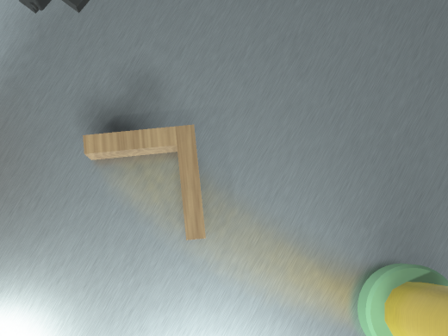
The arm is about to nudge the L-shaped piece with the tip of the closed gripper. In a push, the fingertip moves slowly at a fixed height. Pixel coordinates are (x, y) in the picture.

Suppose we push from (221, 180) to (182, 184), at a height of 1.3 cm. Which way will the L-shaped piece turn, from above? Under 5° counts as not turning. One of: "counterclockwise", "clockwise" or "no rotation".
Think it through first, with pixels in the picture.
In the picture, it goes mostly left.
The center of mass is at (163, 165).
The push's line passes below the center of mass.
Pushing left, below the center of mass, turns it clockwise.
Answer: clockwise
